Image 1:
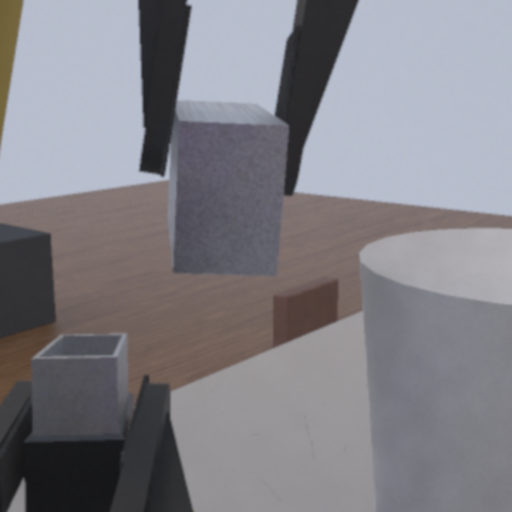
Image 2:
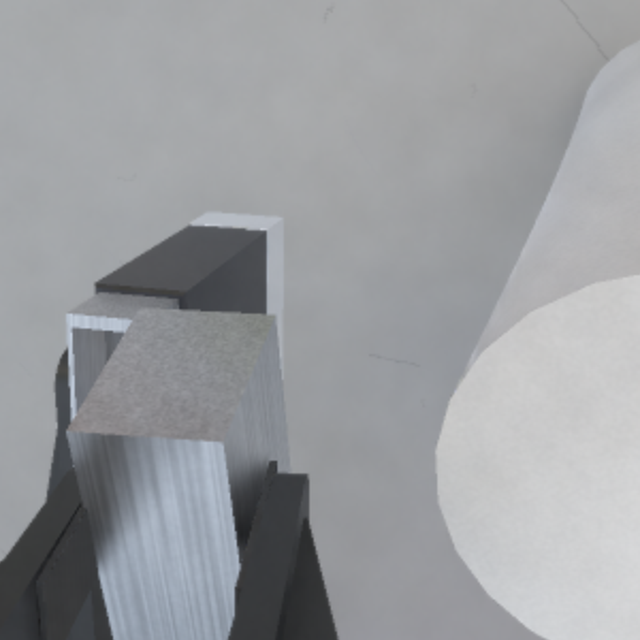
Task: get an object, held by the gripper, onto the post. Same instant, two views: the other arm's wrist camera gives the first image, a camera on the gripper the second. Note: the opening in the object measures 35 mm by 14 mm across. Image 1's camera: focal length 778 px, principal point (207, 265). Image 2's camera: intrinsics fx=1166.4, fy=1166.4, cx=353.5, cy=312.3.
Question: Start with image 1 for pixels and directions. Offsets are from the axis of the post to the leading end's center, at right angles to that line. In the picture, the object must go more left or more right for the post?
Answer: More left
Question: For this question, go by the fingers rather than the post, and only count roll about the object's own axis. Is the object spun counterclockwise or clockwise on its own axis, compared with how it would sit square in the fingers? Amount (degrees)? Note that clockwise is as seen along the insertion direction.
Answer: Counterclockwise, 2 degrees
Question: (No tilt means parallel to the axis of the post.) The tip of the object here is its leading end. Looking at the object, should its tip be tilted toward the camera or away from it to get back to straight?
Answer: toward
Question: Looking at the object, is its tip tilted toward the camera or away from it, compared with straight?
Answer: away
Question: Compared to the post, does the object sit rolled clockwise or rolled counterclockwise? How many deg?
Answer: Counterclockwise, 1 degree
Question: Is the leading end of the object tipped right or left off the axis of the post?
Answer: Left
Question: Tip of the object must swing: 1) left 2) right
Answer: 2
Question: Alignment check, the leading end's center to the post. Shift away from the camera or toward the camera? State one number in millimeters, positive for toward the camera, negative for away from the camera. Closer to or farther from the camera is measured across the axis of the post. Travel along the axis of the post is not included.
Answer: 8
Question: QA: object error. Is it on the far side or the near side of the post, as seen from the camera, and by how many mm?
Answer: Far side, 8 mm
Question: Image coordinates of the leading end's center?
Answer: (215, 244)
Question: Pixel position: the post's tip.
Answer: (85, 344)
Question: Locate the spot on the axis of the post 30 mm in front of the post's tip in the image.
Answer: (82, 173)
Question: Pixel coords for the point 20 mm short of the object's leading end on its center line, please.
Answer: (221, 138)
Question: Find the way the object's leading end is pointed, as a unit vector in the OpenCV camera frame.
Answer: [-0.05, 0.96, 0.29]
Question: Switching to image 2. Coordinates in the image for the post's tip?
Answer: (111, 425)
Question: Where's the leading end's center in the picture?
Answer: (224, 433)
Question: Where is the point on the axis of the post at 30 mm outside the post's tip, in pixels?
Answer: (14, 513)
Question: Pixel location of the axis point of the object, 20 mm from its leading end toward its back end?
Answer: (180, 539)
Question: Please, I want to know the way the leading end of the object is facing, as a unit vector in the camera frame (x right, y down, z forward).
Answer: [0.17, -0.54, 0.83]
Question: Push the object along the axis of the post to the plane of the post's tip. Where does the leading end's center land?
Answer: (262, 387)
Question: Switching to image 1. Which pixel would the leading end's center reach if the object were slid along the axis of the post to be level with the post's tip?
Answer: (216, 336)
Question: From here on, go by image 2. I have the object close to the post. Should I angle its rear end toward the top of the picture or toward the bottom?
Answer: Top
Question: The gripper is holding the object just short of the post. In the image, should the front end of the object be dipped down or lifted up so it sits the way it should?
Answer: down
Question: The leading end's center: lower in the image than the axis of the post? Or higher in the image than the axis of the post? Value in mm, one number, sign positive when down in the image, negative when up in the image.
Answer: -8
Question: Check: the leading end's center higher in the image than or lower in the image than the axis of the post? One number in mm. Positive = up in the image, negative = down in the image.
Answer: 8
